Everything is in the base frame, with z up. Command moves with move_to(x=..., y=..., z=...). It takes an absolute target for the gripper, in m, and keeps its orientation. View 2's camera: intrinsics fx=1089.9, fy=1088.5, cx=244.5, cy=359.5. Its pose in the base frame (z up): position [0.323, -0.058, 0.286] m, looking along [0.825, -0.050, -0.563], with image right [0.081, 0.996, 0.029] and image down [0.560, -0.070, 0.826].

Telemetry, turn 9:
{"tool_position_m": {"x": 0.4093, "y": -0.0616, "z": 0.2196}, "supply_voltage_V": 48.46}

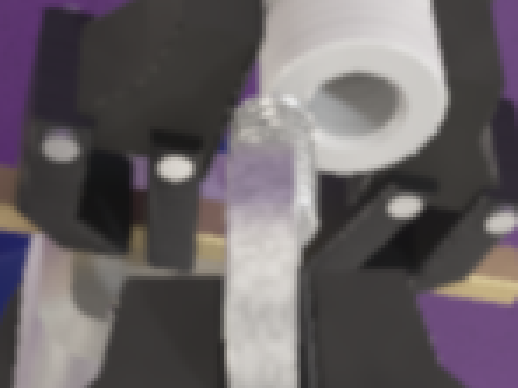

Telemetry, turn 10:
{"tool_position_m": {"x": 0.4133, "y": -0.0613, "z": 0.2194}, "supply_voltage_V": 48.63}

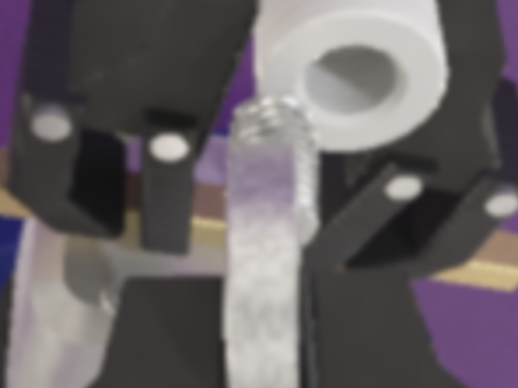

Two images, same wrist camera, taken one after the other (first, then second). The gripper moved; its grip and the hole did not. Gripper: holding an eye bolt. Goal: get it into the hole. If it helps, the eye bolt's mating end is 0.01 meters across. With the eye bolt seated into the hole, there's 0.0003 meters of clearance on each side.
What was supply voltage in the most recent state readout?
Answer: 48.63 V
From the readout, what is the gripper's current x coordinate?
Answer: 0.4133 m
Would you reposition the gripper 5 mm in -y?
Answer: move_to(x=0.4133, y=-0.0663, z=0.2194)
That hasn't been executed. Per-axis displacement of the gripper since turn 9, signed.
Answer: {"x": 0.0040, "y": 0.0003, "z": -0.0002}
